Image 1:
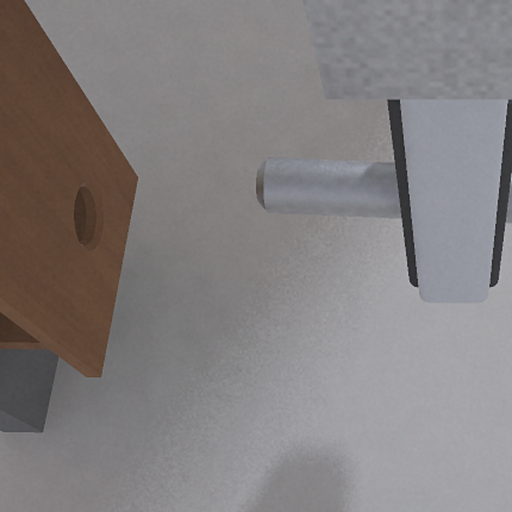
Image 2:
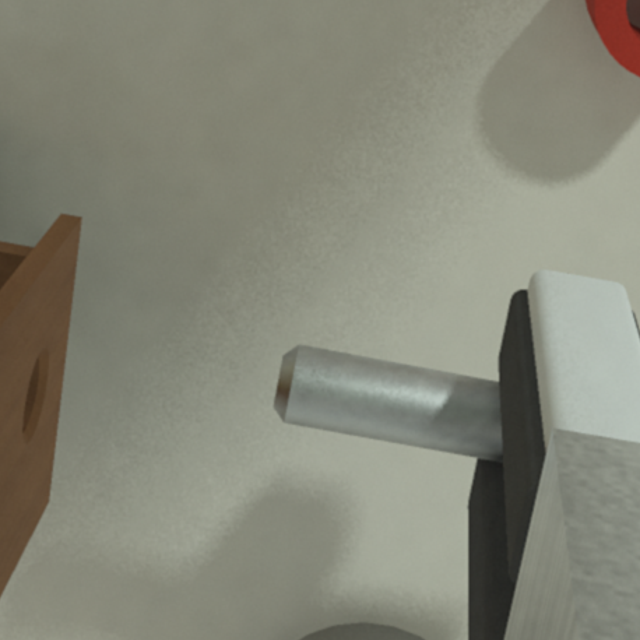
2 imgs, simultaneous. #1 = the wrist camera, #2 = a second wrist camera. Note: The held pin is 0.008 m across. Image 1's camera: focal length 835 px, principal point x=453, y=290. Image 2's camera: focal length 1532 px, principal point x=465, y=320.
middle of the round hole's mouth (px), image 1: x=89, y=216
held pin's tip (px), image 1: x=259, y=184
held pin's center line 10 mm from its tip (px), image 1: x=329, y=187
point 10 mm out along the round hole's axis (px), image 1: x=160, y=217
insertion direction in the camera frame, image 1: [-1.00, -0.02, -0.01]
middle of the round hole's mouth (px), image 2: x=36, y=395
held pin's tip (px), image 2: x=278, y=381
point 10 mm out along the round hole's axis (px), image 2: x=136, y=412
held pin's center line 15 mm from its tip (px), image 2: x=425, y=408
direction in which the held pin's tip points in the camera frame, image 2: [-0.98, -0.19, -0.11]
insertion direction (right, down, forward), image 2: [-0.98, -0.18, -0.08]
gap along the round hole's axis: 23.2 mm
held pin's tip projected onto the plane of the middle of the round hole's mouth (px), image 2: x=43, y=339
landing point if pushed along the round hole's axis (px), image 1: x=98, y=181
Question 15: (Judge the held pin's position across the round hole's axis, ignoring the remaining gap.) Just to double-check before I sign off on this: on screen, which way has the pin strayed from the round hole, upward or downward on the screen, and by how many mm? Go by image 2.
Upward, 5.5 mm
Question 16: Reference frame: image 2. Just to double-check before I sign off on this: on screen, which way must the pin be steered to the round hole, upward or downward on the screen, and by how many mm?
Downward, 5.5 mm
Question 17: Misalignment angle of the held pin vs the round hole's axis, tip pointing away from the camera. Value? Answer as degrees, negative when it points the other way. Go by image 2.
-1.5
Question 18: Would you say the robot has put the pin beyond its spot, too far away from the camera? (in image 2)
No
